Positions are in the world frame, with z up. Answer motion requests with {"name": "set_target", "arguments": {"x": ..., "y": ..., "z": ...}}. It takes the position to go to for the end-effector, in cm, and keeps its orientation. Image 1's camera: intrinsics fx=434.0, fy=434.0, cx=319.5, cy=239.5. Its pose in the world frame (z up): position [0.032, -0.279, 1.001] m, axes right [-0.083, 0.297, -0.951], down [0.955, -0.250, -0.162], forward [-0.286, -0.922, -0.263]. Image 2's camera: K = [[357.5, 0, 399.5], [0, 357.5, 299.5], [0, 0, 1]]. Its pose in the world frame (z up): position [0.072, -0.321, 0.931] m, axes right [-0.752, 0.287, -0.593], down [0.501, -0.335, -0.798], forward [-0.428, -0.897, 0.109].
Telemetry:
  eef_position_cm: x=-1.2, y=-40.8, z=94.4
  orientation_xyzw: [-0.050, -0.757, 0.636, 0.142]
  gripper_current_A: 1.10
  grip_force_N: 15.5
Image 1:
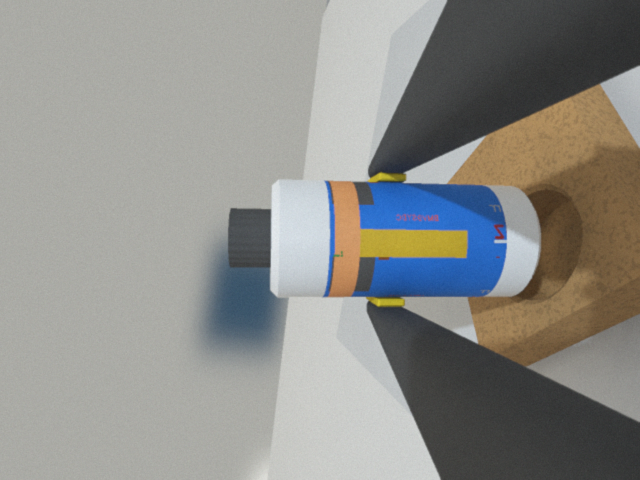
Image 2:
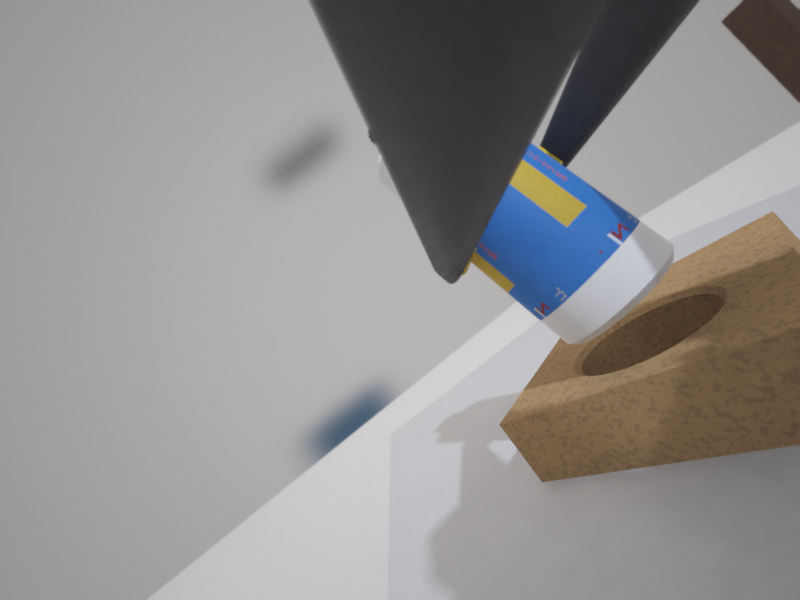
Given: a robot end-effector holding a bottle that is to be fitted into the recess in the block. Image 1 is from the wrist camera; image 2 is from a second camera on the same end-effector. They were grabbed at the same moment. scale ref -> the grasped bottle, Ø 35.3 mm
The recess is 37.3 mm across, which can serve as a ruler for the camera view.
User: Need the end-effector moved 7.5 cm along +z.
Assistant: {"name": "set_target", "arguments": {"x": -1.2, "y": -40.8, "z": 101.9}}

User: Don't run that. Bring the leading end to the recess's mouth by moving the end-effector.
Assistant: {"name": "set_target", "arguments": {"x": -1.3, "y": -41.0, "z": 93.4}}
